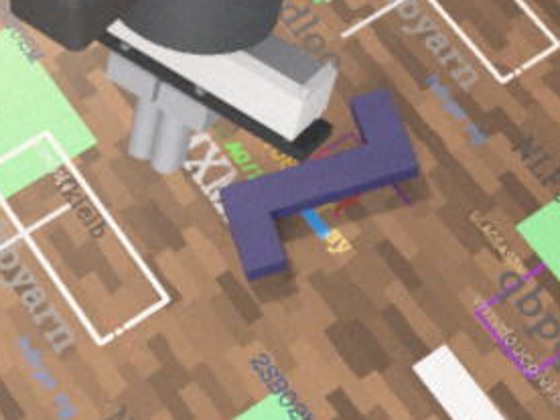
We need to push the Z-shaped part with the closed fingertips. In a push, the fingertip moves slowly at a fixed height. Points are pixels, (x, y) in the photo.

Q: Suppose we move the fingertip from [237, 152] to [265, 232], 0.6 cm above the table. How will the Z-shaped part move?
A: It slides, and turns counterclockwise by about 30° (seen from above).
